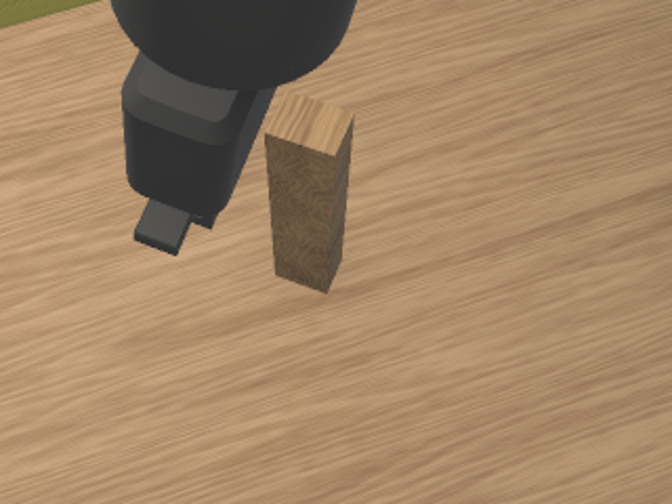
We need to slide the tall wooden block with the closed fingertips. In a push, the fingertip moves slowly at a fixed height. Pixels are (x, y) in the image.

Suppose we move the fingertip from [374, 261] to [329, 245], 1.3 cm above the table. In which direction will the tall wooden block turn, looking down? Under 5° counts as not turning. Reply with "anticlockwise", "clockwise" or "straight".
anticlockwise
